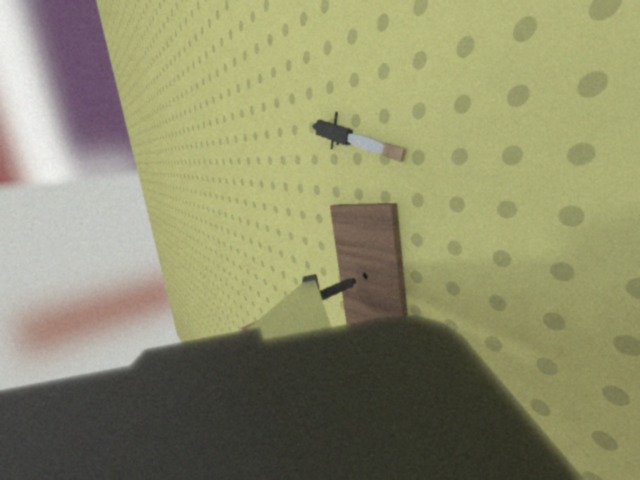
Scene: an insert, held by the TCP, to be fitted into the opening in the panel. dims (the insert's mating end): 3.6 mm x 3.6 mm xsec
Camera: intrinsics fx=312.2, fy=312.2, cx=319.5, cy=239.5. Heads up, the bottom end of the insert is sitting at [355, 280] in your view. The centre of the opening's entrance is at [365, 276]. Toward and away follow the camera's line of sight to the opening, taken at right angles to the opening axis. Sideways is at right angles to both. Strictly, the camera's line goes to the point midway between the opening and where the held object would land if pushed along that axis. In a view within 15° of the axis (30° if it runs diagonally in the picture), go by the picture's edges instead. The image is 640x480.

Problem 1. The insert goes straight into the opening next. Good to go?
No. Turn the insert 22 degrees clockwise, as seen from its tail end. Then slide it straight in.

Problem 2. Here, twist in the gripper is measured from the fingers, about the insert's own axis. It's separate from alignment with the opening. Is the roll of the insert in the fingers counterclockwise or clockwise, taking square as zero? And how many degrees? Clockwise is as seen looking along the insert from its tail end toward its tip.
Unclear from this view: probably between 0 degrees and 59 degrees counterclockwise. A closer look or another angle would help.
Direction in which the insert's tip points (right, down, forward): [0.80, -0.25, 0.55]
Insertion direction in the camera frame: [0.79, -0.24, 0.57]
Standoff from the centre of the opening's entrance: 8.2 mm
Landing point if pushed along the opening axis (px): [365, 276]
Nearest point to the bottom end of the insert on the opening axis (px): [354, 280]
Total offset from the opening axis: 0.1 mm
